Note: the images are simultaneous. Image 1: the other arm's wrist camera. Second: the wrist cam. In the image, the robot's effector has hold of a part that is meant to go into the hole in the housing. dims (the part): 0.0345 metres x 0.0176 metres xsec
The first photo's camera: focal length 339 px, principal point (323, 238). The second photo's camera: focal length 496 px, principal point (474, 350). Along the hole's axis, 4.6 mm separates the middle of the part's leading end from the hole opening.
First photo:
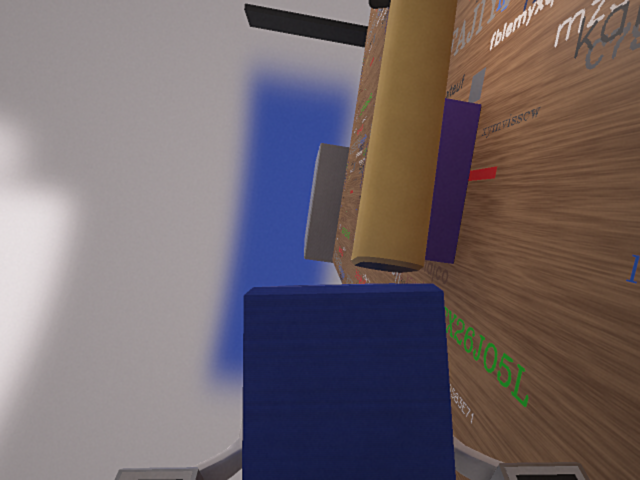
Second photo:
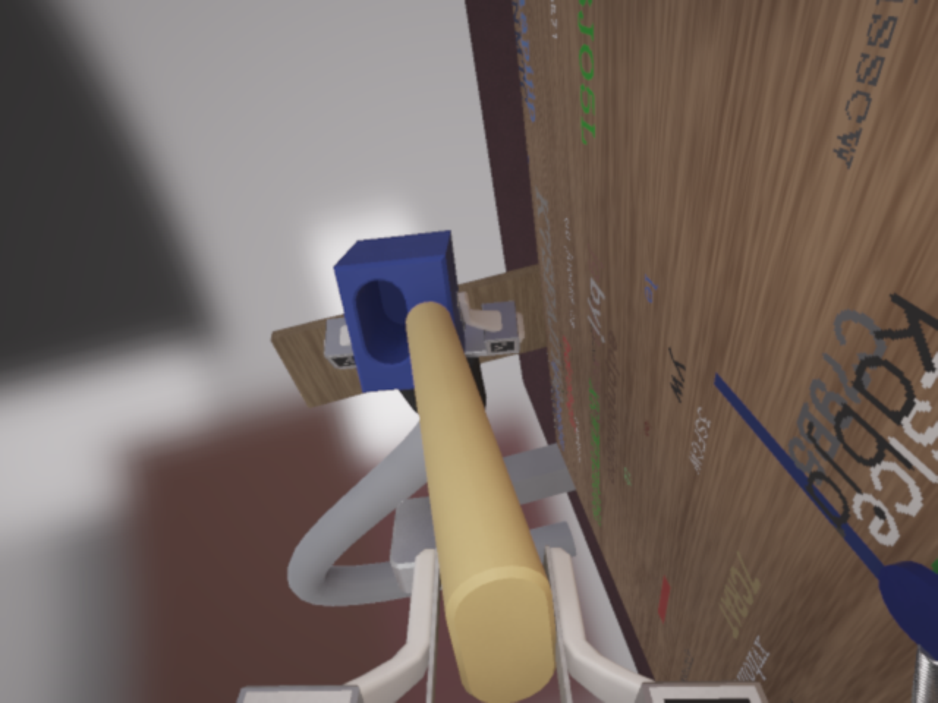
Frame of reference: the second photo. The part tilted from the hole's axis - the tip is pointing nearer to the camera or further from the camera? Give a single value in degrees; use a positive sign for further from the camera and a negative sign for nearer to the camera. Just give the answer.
5
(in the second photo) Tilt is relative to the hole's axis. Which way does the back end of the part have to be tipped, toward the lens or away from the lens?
Away from the lens
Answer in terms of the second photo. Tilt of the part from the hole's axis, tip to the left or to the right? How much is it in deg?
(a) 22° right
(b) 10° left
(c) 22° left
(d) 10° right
b
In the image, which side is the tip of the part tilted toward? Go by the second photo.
Left
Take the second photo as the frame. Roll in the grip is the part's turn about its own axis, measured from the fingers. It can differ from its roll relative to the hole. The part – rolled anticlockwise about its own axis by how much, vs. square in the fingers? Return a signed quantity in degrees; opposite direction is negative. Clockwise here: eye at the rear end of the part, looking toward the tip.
7
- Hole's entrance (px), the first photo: (319, 285)
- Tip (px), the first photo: (382, 267)
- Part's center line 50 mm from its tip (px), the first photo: (405, 107)
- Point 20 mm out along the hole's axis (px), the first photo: (318, 221)
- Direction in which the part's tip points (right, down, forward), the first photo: [-0.16, 0.98, -0.12]
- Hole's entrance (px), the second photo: (384, 324)
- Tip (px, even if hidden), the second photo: (432, 341)
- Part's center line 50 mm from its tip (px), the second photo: (448, 407)
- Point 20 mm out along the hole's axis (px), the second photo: (375, 346)
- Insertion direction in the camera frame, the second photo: [0.01, -0.44, 0.90]
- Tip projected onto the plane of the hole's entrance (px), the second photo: (433, 337)
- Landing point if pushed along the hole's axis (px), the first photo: (383, 283)
